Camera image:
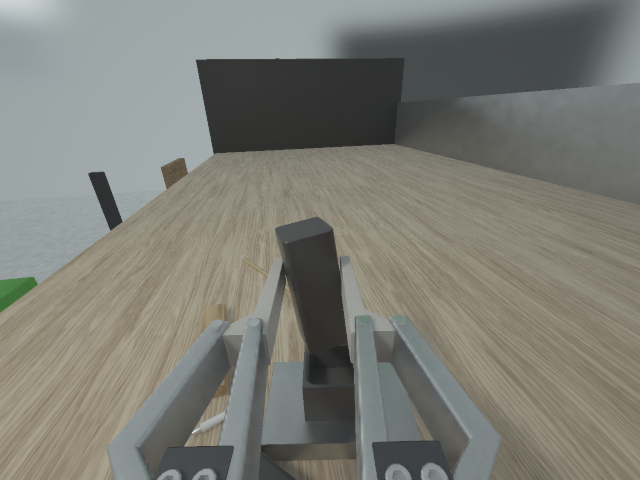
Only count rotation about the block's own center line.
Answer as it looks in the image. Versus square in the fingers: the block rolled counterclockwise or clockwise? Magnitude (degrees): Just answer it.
18° counterclockwise
